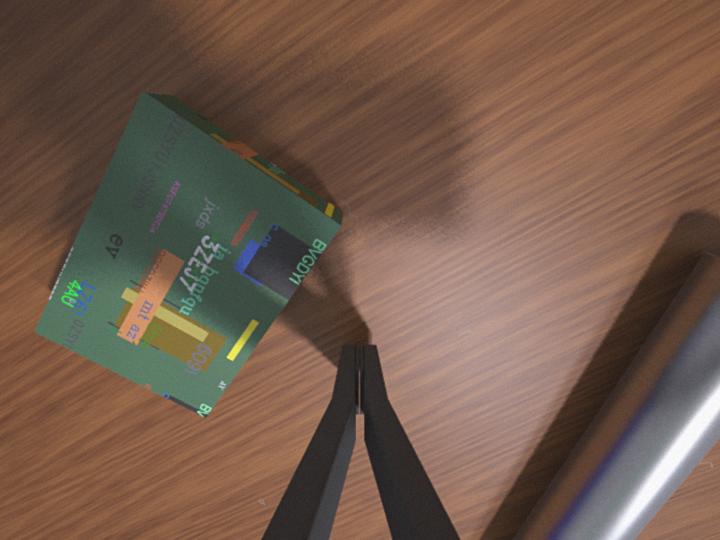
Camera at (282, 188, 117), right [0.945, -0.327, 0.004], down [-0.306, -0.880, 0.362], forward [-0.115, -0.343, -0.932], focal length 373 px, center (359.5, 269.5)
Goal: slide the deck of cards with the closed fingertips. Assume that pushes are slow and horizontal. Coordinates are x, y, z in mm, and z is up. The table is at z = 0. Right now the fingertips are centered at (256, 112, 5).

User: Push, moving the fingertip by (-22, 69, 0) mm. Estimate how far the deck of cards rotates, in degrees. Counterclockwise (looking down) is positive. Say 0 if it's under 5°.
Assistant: 44

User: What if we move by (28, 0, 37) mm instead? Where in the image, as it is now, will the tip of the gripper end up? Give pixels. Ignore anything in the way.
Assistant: (464, 422)

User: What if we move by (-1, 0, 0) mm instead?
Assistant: (358, 366)
